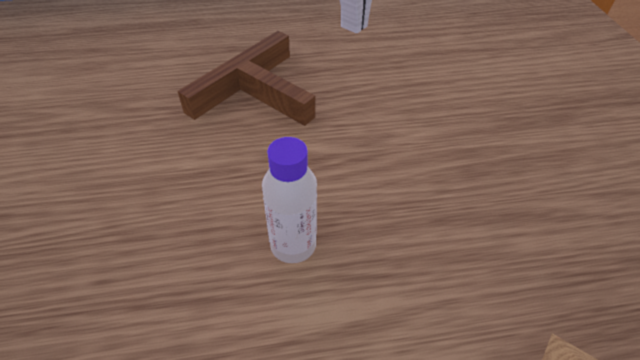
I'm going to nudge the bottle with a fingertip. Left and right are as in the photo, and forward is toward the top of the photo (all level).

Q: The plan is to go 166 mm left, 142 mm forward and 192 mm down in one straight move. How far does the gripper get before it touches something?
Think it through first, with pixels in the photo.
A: Path of the gripper's tip: (354, 26) to (200, 108)
Height above the table: 185 mm to -7 mm
After 258 mm, a finger hits the T-shaped part at (198, 91).
Answer: About 258 mm
